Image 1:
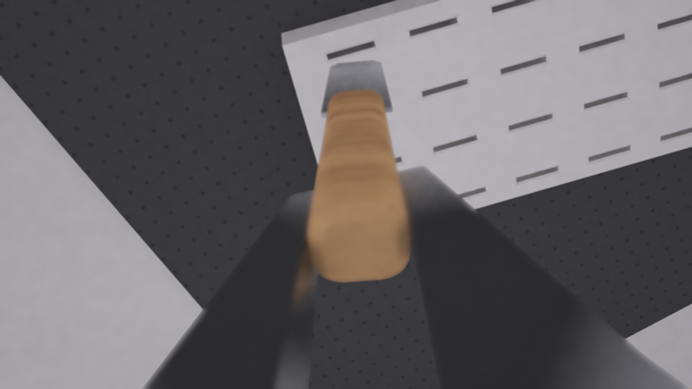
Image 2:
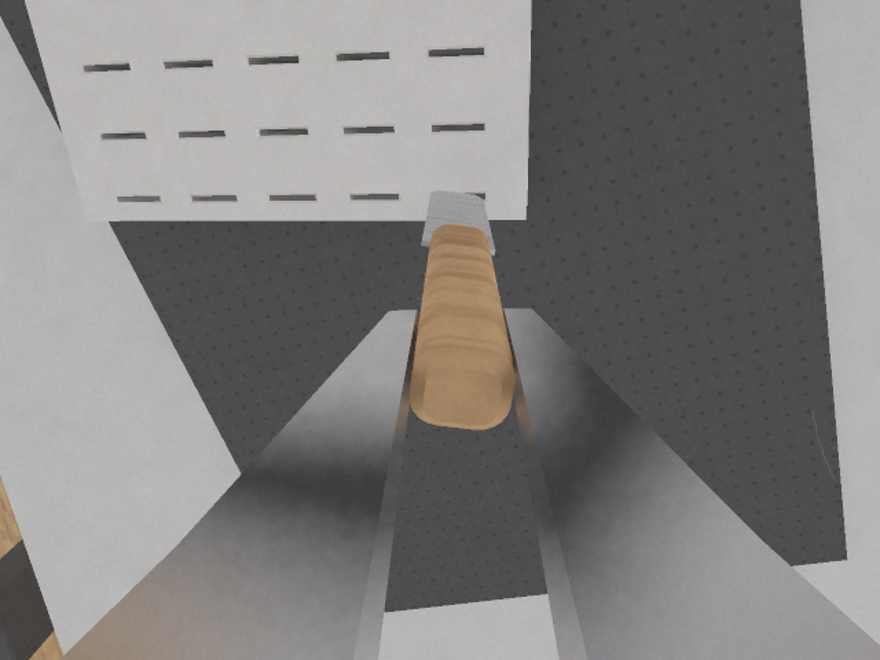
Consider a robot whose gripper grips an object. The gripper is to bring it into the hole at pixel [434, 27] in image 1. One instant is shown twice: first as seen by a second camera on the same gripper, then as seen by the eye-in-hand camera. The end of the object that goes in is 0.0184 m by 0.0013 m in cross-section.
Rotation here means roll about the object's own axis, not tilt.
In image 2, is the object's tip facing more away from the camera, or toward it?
away
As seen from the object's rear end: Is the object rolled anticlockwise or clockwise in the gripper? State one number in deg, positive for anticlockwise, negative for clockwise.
-9
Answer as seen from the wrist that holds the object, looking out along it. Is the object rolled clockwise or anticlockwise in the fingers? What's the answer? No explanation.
clockwise
